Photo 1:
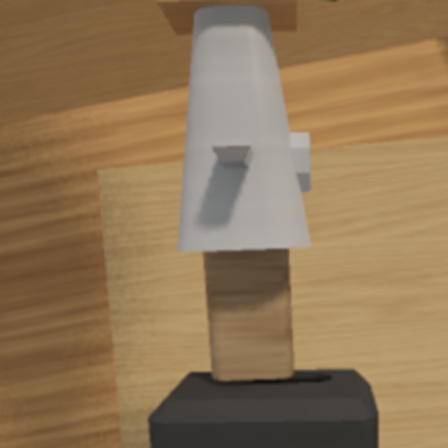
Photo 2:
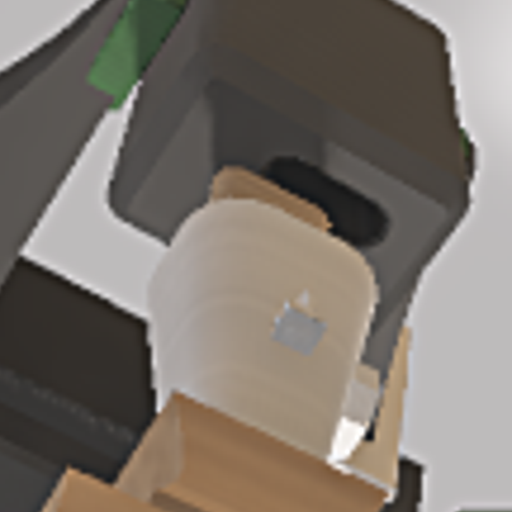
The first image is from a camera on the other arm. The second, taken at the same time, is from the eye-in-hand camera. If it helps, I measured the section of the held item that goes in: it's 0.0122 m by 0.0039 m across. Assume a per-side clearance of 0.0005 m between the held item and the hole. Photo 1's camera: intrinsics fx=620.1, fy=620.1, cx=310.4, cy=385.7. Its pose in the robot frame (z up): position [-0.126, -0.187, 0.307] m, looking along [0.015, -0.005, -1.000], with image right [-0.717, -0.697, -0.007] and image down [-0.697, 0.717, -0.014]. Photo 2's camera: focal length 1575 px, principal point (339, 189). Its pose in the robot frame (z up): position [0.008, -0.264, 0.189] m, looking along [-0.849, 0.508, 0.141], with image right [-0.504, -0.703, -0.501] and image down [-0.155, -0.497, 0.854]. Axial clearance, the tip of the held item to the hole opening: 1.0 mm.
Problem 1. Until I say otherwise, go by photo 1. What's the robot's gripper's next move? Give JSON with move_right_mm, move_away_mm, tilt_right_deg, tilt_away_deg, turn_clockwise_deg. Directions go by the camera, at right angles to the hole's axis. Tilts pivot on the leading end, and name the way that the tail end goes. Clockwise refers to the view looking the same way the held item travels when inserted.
{"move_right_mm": 4.9, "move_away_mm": 1.9, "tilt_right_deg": 1, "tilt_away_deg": -1, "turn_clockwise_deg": 3}
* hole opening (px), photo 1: (285, 378)
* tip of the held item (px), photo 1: (253, 376)
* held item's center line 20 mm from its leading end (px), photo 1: (245, 238)
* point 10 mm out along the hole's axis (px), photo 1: (283, 312)
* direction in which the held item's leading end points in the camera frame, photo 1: [0.04, 0.97, 0.23]
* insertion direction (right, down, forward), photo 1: [0.02, 0.97, 0.25]
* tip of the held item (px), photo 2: (270, 203)
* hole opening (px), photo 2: (324, 203)
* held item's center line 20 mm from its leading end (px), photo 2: (260, 306)
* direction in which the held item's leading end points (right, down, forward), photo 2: [0.00, -0.43, 0.90]
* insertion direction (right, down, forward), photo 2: [0.01, -0.46, 0.89]
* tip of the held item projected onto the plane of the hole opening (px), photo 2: (271, 198)
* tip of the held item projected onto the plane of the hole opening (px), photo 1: (253, 382)
